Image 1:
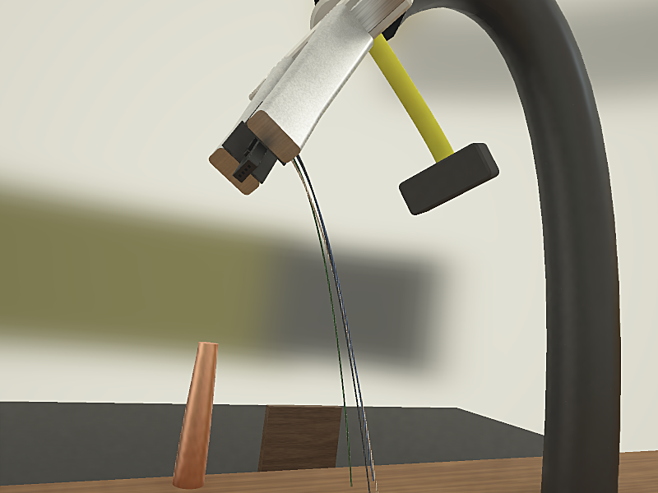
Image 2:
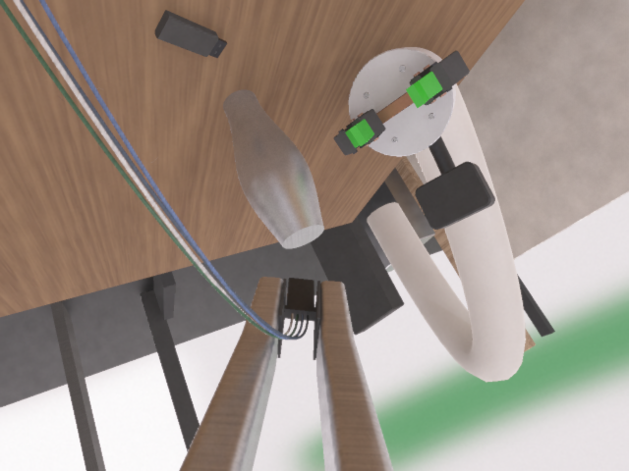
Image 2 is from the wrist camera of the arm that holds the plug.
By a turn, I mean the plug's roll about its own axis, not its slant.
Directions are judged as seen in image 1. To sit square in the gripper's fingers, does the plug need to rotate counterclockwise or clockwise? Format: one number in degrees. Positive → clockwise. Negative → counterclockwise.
4
